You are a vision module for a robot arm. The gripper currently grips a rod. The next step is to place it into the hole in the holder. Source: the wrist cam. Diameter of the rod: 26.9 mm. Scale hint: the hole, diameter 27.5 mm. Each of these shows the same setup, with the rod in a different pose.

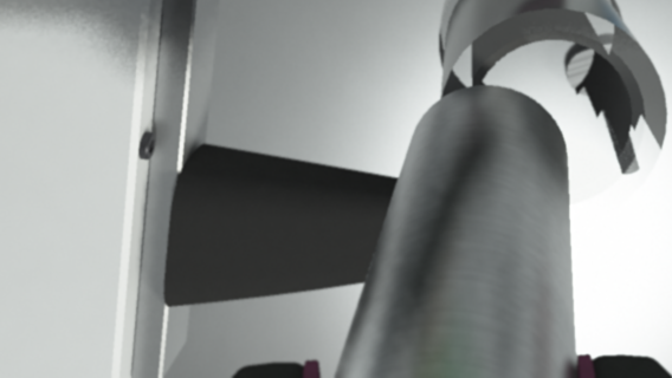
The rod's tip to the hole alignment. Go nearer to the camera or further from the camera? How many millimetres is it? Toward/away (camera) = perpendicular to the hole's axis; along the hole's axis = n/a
nearer, 3.8 mm

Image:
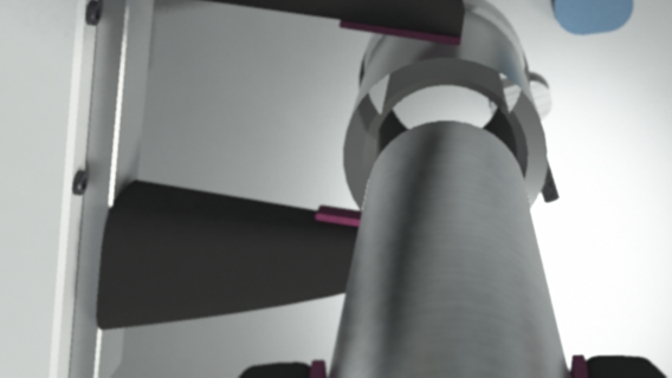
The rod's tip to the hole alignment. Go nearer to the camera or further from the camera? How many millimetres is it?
0.0 mm

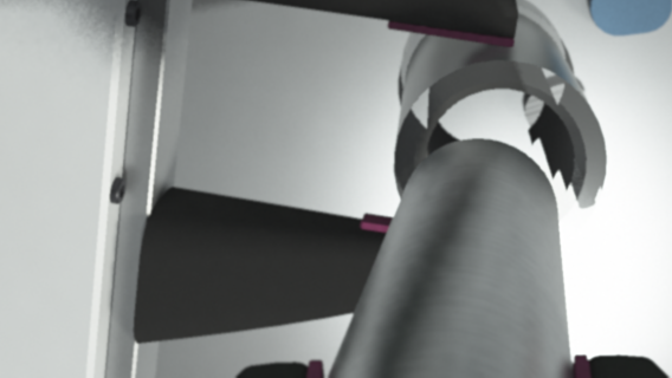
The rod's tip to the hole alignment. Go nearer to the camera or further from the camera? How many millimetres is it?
nearer, 4.1 mm

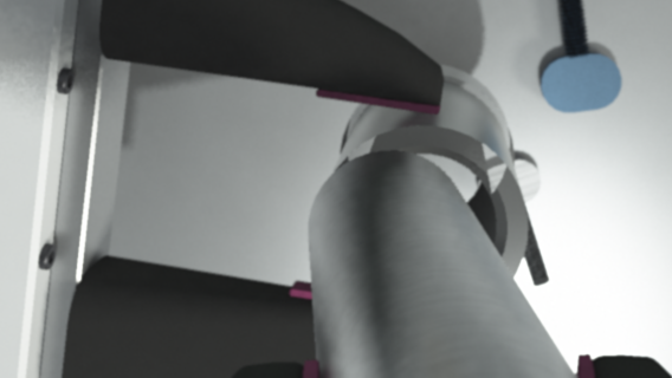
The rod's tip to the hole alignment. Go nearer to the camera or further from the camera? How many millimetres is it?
further, 4.0 mm

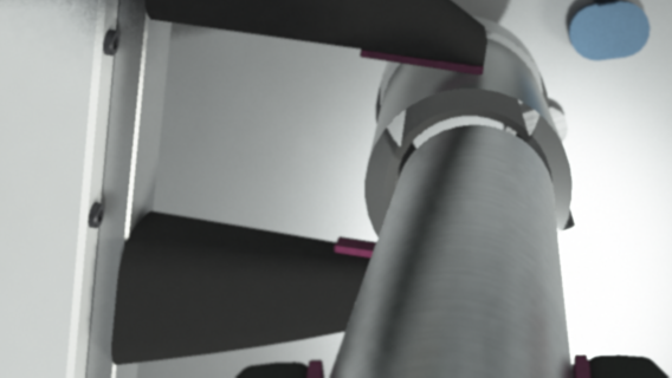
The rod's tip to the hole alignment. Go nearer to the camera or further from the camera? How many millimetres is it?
further, 3.6 mm

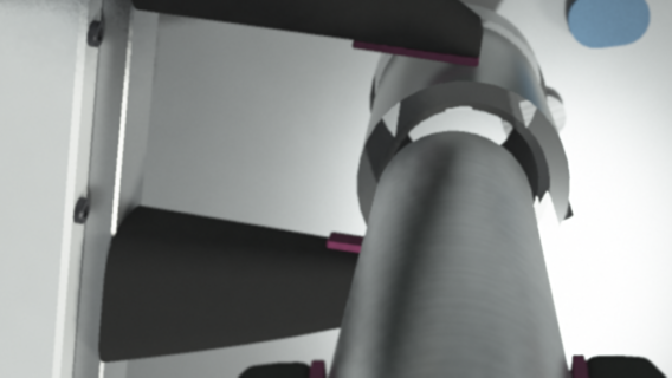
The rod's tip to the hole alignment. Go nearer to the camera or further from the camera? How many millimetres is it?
further, 0.3 mm

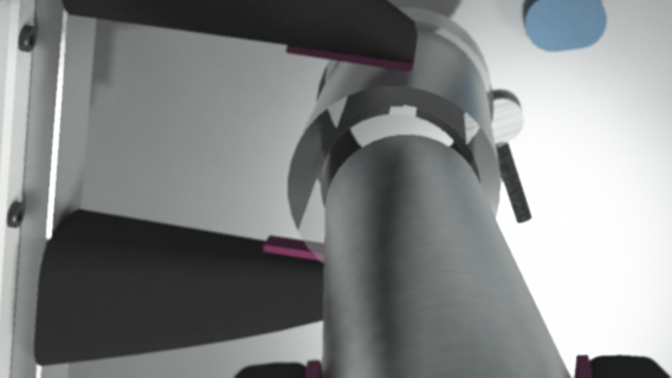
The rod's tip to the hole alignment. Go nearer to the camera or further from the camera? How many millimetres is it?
further, 1.0 mm

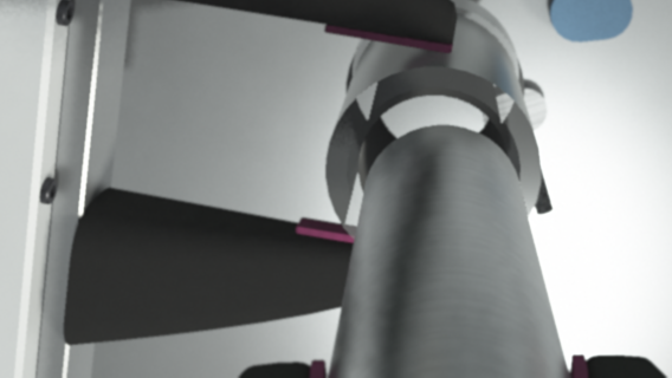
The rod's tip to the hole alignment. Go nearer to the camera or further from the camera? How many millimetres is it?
nearer, 1.4 mm
